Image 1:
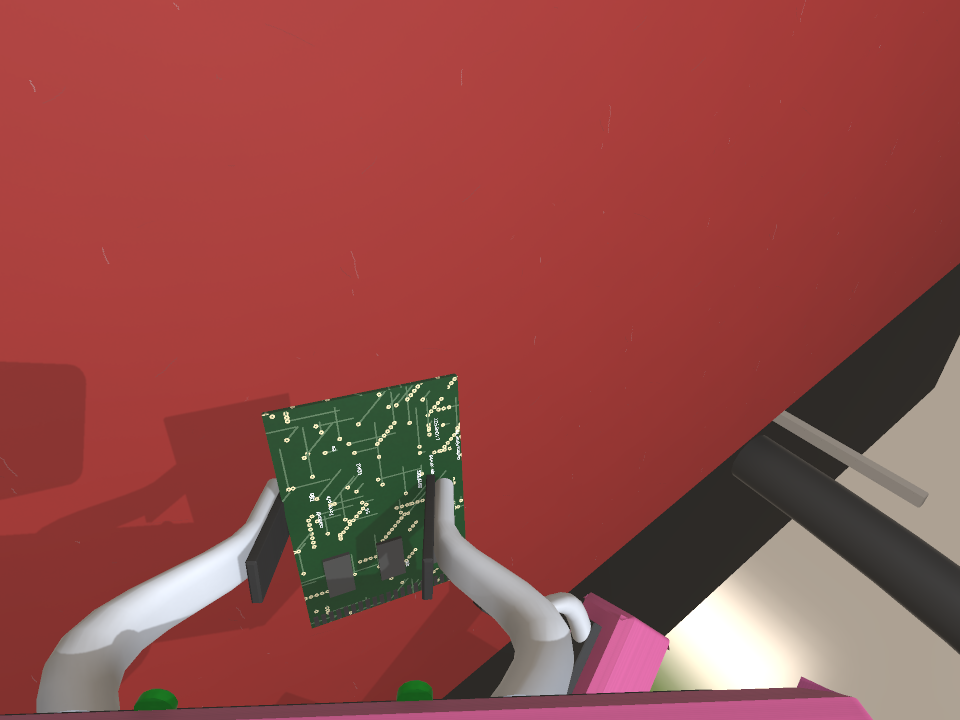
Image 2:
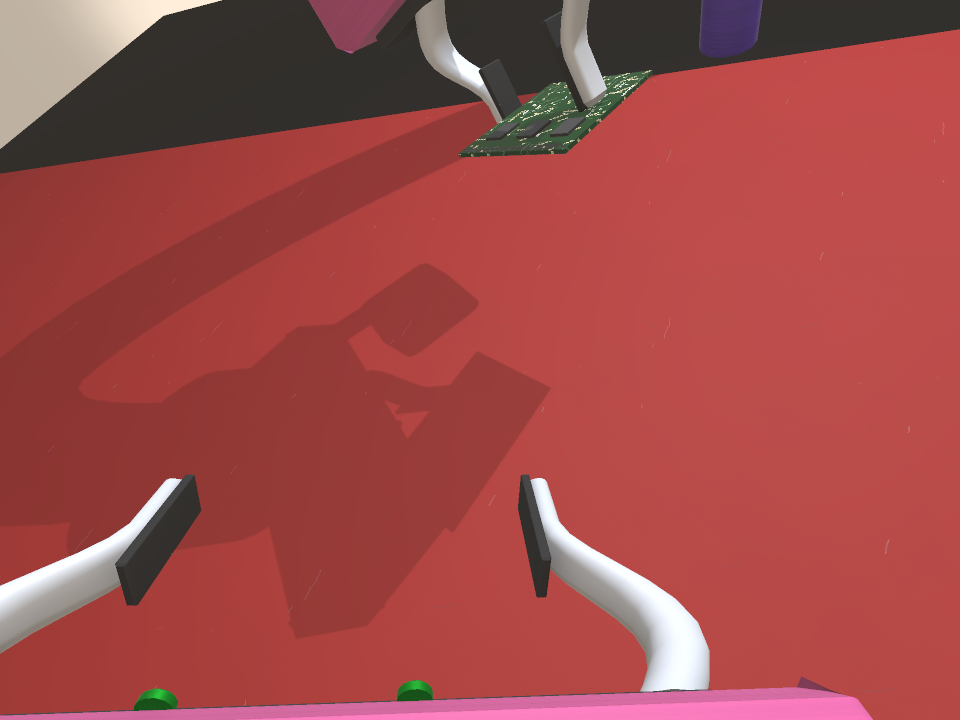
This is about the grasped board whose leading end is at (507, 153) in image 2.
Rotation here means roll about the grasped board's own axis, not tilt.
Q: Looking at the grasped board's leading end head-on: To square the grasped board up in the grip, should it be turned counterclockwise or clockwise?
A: Counterclockwise
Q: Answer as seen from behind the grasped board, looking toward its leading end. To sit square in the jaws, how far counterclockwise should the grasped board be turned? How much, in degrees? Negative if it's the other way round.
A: -18.9
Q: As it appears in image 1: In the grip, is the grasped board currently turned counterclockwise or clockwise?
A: Counterclockwise
